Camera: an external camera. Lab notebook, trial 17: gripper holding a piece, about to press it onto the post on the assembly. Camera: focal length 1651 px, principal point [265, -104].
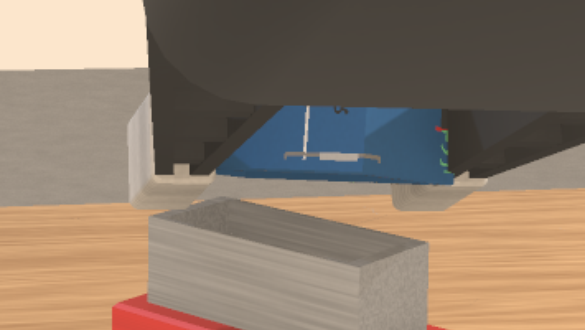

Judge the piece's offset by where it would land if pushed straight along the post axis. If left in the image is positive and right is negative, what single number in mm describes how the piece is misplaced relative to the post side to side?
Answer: -1.7 mm
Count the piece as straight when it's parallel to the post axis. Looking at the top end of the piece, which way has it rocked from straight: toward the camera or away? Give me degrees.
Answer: Away from the camera, 16°
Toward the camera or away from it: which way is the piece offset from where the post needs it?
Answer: Away
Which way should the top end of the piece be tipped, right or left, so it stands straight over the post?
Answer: It should be tipped left.
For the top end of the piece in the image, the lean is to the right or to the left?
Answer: right
